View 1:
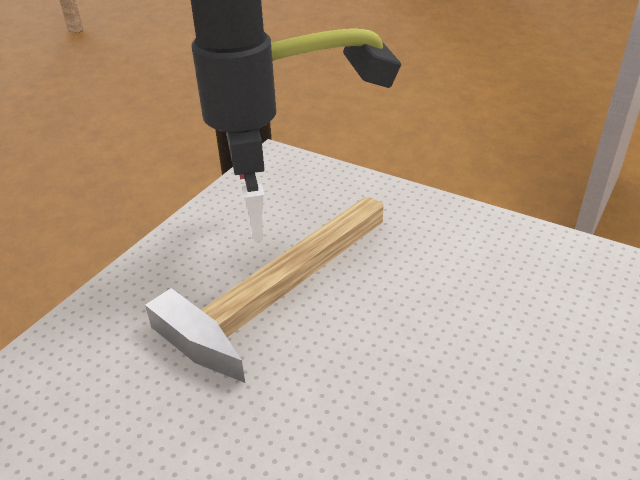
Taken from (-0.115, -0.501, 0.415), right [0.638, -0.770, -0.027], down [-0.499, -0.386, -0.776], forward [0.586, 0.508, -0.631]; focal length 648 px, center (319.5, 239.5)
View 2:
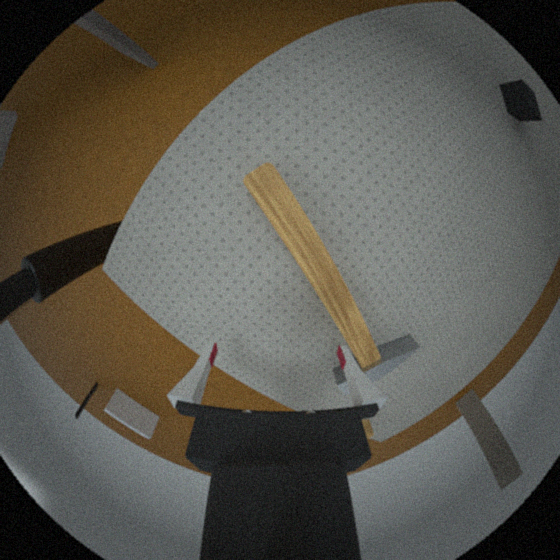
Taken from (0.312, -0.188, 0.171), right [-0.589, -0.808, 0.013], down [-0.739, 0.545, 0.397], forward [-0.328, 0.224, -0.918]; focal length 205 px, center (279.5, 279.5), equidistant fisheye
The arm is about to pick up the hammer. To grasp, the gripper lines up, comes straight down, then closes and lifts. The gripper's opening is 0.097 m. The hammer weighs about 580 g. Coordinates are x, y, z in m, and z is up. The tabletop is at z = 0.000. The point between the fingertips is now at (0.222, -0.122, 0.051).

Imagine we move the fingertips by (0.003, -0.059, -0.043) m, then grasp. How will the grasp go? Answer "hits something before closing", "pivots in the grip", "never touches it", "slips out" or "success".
pivots in the grip
